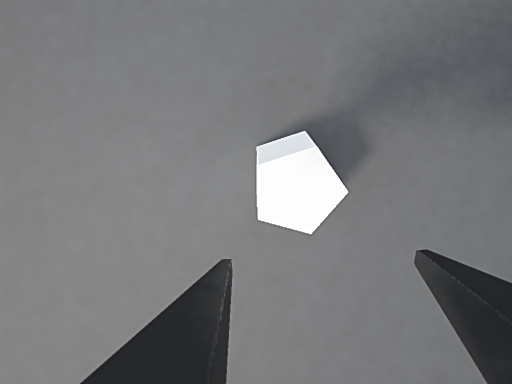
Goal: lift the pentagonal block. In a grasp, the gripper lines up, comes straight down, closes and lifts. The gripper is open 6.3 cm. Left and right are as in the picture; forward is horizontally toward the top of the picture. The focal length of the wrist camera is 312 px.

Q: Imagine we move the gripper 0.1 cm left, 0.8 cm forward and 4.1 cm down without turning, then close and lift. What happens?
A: The fingers miss it, and close on air.

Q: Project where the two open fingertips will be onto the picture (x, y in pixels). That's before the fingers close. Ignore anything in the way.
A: (235, 197) and (373, 190)

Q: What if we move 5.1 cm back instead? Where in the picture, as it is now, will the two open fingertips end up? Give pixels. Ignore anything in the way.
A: (235, 368) and (390, 361)

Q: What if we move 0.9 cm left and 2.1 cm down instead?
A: (212, 234) and (367, 226)

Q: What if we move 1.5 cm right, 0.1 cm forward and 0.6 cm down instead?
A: (274, 253) and (449, 245)

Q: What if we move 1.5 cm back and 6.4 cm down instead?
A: (239, 217) and (353, 211)

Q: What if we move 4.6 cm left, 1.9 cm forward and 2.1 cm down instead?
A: (112, 192) and (277, 184)

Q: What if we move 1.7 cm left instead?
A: (183, 265) and (366, 256)

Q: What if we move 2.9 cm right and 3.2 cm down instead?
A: (301, 221) and (444, 214)
